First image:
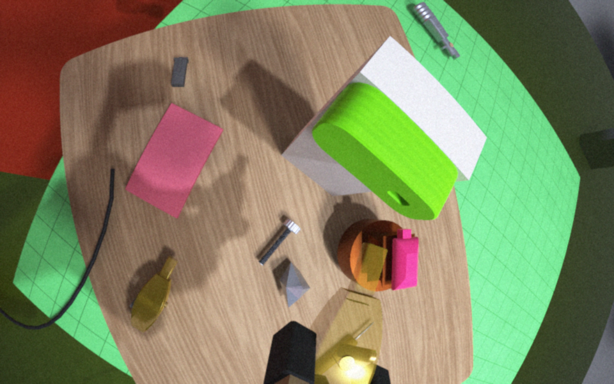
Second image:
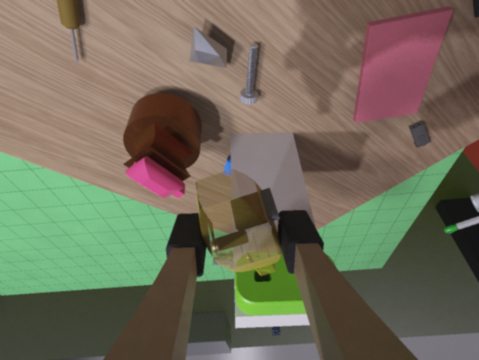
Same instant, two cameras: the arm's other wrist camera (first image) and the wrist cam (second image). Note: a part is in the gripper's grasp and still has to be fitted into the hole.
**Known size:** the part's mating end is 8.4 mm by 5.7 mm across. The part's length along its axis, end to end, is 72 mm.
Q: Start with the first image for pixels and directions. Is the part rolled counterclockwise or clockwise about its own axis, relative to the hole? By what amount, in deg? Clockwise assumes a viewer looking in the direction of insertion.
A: Counterclockwise, 8 degrees
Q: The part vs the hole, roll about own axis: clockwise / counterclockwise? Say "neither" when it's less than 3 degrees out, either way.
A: Counterclockwise
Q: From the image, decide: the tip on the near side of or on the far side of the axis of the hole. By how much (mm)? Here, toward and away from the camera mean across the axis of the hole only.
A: Near side, 4.7 mm
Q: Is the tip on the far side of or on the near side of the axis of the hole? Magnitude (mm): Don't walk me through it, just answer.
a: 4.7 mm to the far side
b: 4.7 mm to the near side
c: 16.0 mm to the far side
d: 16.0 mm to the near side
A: b
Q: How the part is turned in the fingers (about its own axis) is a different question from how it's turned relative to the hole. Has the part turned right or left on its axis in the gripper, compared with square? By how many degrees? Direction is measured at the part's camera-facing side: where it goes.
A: Left, 9 degrees
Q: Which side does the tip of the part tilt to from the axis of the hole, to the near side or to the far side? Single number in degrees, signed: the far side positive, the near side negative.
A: -3
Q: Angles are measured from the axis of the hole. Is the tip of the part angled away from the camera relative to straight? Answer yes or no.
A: no
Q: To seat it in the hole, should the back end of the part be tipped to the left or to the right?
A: left
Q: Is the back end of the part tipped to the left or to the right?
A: right
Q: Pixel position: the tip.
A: [375, 246]
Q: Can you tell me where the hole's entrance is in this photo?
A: [398, 198]
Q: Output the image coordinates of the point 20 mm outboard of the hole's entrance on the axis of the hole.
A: [371, 241]
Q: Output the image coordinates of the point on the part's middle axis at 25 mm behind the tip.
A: [353, 314]
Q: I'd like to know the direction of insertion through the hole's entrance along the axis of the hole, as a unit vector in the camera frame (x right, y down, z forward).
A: [0.58, -0.79, 0.18]
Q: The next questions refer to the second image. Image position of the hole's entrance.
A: [262, 275]
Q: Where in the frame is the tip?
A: [267, 268]
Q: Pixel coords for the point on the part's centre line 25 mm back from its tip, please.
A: [255, 249]
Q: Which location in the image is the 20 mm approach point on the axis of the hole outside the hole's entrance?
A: [265, 259]
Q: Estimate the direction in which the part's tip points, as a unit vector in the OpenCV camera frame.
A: [0.27, 0.55, 0.79]
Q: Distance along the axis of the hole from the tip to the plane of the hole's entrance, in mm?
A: 21.3 mm
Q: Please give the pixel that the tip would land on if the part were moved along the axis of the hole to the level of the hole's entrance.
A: [264, 285]
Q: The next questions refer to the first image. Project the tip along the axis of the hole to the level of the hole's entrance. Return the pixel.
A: [405, 197]
